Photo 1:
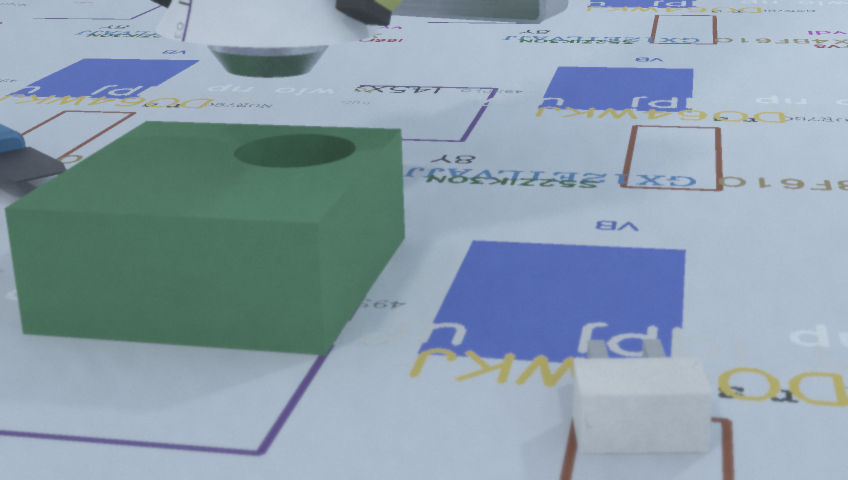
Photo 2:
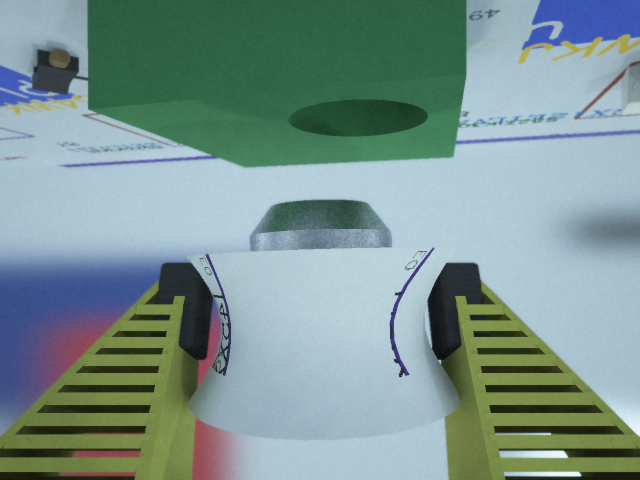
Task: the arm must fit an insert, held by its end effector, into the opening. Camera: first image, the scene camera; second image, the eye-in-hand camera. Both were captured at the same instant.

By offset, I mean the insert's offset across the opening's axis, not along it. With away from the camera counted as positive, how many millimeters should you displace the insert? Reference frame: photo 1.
-7.5 mm
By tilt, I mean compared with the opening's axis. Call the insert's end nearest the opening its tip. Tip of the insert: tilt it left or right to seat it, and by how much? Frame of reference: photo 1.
Right by 3°
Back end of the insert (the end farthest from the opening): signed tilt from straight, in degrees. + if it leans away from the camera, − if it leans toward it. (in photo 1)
2°
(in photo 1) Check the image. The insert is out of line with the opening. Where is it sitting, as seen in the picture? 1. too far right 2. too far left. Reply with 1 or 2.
2
